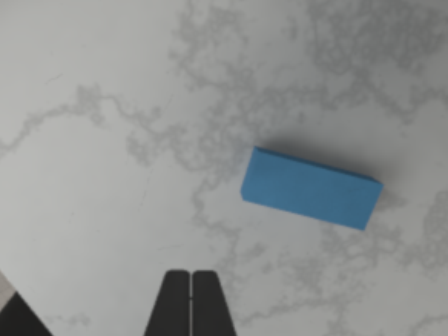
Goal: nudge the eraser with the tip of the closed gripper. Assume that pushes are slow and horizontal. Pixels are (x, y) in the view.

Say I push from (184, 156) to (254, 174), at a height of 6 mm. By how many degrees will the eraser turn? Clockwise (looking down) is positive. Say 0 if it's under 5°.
0
